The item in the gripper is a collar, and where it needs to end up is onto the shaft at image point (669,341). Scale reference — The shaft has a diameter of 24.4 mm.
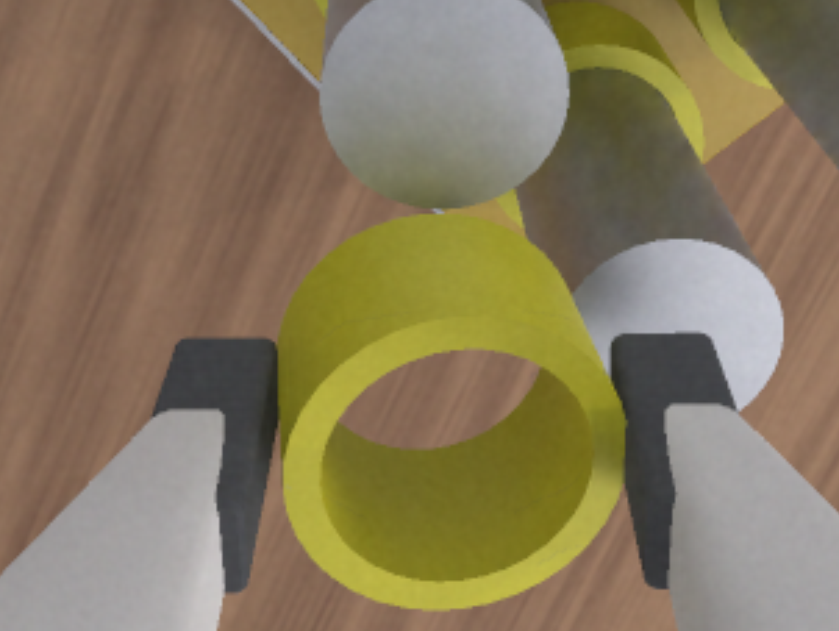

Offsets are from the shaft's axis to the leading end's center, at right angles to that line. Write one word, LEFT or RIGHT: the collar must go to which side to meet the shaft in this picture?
RIGHT

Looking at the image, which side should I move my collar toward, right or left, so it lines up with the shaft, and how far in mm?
Right, 24.8 mm

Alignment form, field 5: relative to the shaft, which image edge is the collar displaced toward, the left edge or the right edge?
Left edge

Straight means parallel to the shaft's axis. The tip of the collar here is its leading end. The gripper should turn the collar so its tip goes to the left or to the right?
So the tip goes to the right.

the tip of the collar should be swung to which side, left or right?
right

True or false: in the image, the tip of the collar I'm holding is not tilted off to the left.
False

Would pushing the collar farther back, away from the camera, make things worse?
No
